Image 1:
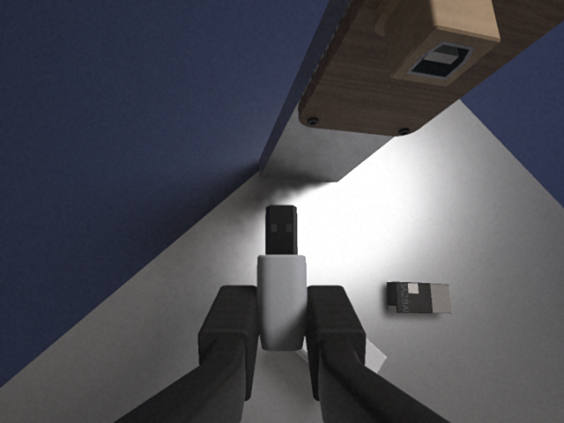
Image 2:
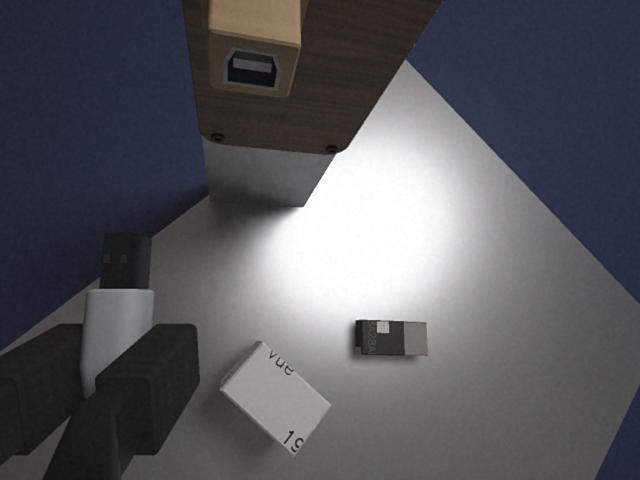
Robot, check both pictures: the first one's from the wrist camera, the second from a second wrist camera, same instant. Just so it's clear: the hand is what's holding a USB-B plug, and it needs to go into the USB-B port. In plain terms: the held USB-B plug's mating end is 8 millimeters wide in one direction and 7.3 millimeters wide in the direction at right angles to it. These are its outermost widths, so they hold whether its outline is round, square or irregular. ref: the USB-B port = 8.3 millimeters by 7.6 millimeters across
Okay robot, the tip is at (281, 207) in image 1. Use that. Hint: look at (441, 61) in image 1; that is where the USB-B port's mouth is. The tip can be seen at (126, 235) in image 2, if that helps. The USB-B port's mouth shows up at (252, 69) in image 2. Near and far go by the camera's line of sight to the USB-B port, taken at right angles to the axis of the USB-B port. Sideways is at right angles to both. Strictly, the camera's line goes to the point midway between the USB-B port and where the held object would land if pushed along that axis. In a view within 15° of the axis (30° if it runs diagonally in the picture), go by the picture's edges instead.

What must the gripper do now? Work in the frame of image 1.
Swing the USB-B plug's rear end 2° right and 5° towards the camera, pivoting on its tip. Twist it 14° clockwise, as seen from its rear end. Shift the USB-B plug 36.8 mm right and 15.7 mm towards the camera. Then slide it straight in.
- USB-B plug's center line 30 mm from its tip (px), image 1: (282, 332)
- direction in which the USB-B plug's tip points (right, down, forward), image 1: [0.00, -0.99, 0.16]
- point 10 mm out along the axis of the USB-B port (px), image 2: (251, 121)
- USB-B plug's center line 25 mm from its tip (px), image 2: (116, 352)
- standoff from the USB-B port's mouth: 22.2 mm
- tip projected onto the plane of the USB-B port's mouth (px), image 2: (136, 144)
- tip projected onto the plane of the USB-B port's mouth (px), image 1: (279, 127)
